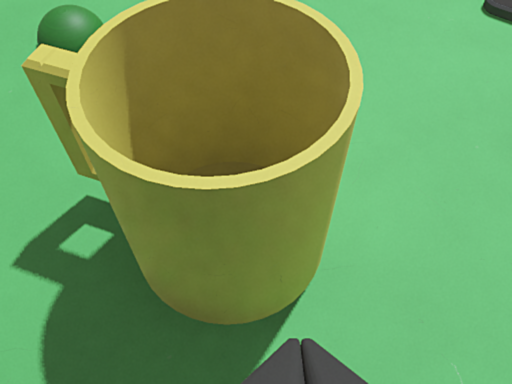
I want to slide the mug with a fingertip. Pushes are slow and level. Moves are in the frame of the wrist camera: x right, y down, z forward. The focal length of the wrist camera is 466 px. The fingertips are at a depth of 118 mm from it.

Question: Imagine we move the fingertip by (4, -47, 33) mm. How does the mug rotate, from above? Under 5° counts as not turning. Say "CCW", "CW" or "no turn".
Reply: CCW
